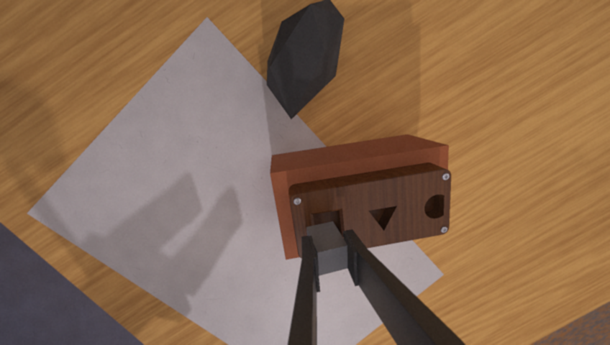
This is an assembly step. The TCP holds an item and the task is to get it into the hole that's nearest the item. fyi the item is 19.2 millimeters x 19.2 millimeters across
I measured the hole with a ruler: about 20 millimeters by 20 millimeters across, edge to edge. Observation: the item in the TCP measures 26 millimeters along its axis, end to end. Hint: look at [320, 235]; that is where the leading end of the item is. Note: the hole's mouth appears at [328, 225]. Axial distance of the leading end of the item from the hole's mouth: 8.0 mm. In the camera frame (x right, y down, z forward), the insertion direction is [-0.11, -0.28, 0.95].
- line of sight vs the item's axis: 42 degrees
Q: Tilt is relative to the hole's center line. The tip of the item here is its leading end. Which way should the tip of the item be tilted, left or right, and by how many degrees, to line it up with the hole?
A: Right, 5 degrees
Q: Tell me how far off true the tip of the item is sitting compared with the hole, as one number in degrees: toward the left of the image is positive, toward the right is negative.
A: 5°
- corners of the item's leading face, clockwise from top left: [306, 227], [332, 221], [333, 242], [308, 248]
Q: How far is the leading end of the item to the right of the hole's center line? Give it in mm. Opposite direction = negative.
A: -7.6
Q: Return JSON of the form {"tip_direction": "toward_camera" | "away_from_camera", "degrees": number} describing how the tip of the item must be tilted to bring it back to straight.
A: {"tip_direction": "away_from_camera", "degrees": 10}
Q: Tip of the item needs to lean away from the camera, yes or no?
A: Yes
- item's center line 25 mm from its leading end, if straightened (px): [327, 255]
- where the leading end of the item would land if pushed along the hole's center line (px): [318, 229]
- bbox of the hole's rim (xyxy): [313, 211, 342, 239]
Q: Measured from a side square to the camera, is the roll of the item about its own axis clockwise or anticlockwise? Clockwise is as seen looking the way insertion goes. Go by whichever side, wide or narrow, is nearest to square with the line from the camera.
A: clockwise
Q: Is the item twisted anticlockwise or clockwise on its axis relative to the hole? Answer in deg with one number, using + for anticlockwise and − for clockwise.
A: -2
